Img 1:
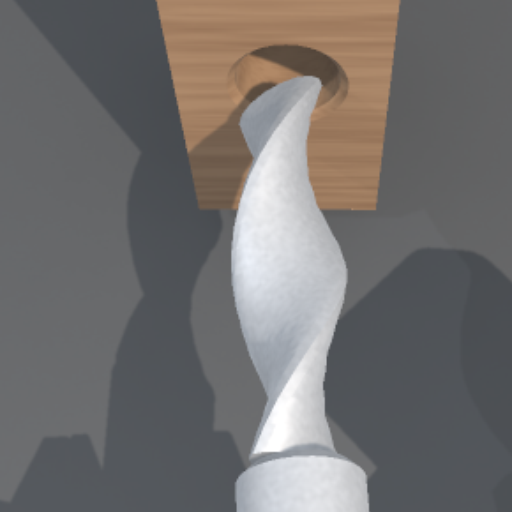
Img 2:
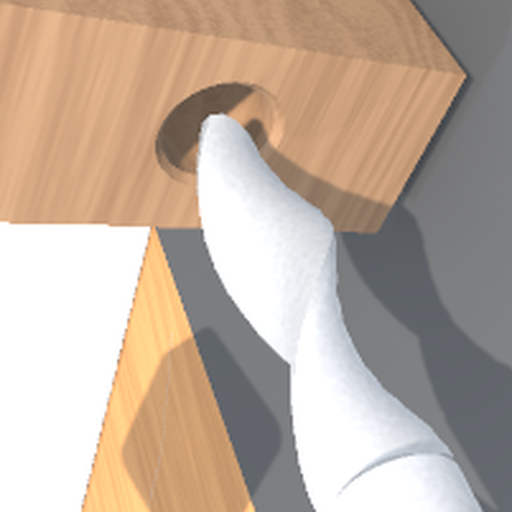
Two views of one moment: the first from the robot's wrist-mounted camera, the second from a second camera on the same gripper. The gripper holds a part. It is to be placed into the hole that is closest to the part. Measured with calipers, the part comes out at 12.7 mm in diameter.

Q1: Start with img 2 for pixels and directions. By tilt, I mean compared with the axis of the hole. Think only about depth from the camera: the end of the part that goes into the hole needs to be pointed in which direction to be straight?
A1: Toward the camera

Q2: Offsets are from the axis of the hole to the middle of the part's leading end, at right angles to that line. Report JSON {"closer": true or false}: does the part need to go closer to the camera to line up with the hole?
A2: {"closer": true}

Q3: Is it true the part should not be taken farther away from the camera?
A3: Yes

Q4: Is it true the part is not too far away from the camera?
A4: No

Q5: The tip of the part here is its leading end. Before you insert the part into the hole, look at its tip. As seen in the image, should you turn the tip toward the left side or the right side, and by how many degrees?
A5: The left side, 3 degrees

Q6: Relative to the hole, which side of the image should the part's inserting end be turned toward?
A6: Left

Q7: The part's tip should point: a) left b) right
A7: a
